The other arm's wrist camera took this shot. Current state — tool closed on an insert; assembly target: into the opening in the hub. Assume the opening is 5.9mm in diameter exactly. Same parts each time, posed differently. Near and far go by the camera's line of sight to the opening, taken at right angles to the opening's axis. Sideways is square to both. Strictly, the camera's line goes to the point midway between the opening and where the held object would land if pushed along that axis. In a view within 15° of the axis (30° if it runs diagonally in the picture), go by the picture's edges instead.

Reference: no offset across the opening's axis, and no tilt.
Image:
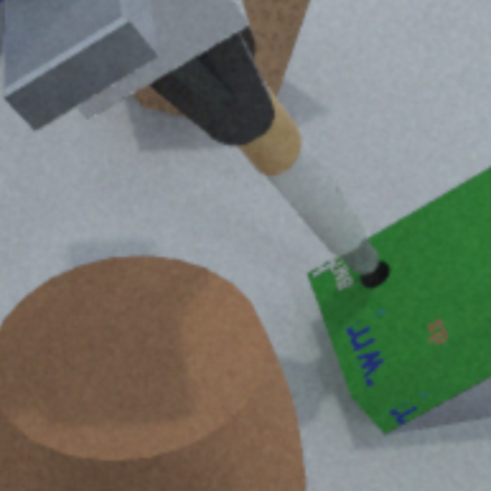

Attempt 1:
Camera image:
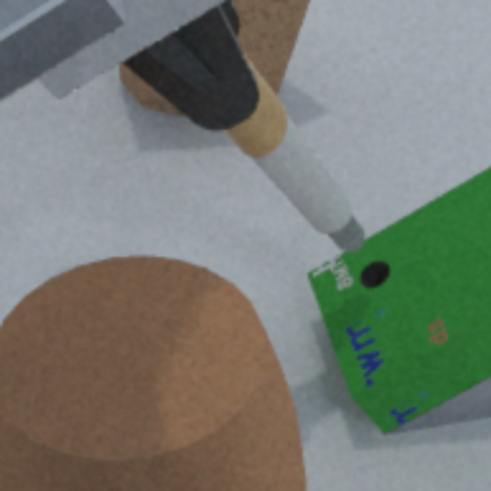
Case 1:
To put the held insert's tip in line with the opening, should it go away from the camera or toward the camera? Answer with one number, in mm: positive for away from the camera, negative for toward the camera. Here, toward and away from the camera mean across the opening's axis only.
2
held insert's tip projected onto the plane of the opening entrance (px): (382, 279)

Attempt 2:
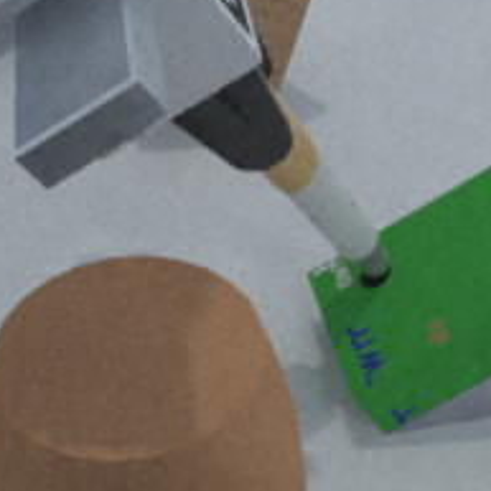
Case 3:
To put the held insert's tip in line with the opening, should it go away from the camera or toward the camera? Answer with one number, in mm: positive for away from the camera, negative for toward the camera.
-1
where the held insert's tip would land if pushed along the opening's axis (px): (379, 267)

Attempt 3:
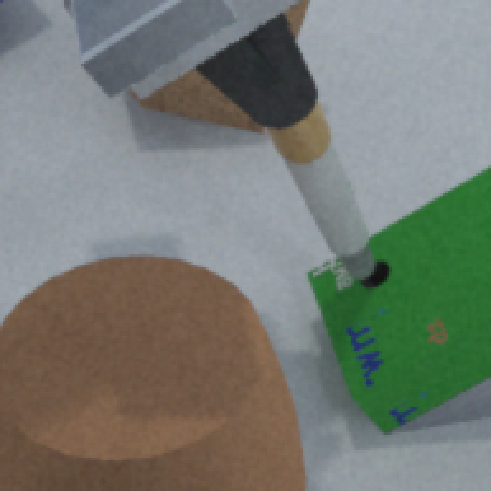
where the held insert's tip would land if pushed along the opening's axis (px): (368, 278)

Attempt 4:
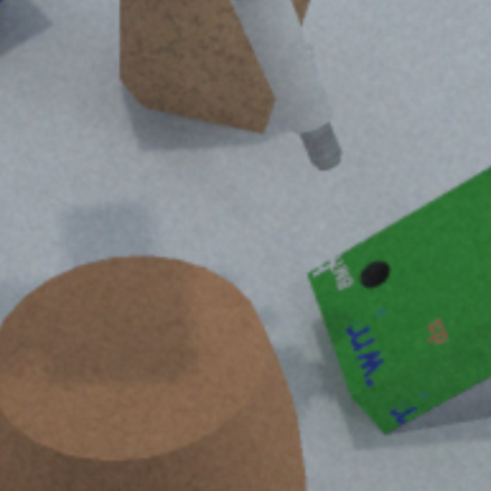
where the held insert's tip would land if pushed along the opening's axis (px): (402, 261)

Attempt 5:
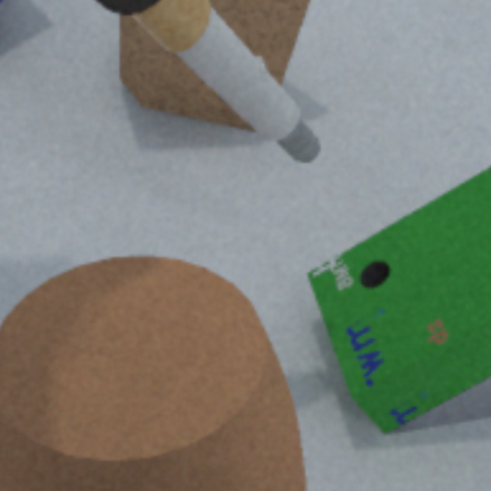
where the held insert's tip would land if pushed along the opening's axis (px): (392, 262)
